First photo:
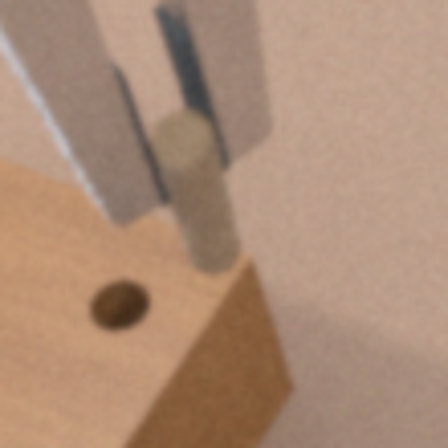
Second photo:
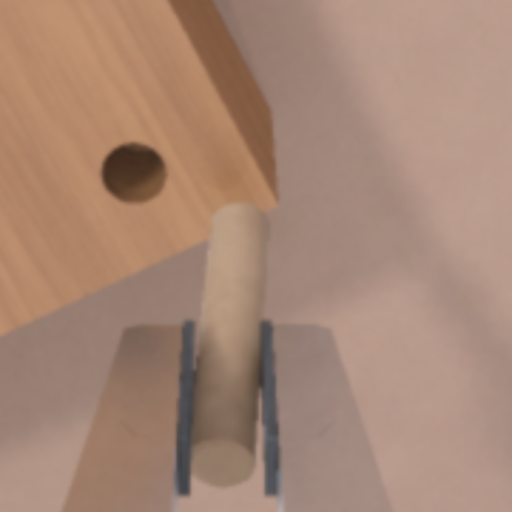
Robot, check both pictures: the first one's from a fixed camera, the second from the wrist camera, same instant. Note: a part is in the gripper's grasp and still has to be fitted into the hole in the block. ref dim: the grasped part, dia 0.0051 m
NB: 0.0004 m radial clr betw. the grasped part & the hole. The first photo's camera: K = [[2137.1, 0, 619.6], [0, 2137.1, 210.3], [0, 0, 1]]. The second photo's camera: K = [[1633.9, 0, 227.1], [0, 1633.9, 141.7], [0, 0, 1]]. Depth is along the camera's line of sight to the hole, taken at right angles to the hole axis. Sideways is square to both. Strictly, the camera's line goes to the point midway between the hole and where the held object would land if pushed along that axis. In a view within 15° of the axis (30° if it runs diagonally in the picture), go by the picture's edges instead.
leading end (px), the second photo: (240, 223)
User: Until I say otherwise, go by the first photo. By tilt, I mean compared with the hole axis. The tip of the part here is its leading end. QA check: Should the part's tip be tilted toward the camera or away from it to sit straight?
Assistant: The tip should be tilted 16.7° toward the camera.
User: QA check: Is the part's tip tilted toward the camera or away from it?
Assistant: The tip is tilted 16.7° away from the camera.
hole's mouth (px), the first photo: (120, 305)
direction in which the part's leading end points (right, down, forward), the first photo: [-0.09, 0.34, 0.93]
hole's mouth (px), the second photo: (134, 173)
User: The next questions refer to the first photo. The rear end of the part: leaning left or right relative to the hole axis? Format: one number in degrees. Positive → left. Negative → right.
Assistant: -0.5
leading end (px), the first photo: (213, 250)
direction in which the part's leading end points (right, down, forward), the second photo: [0.06, -0.60, 0.80]
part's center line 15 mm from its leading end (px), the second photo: (230, 343)
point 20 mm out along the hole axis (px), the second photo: (120, 269)
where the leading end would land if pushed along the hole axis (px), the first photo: (222, 273)
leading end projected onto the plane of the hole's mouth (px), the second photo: (240, 205)
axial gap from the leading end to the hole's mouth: 4.0 mm
